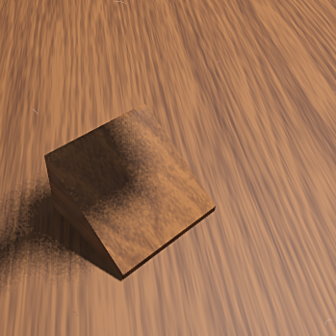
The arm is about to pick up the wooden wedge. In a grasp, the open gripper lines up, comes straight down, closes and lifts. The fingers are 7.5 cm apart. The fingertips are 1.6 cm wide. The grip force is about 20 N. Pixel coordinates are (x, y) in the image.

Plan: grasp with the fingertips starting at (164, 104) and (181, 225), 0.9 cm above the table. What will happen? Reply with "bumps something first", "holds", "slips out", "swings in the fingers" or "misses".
slips out
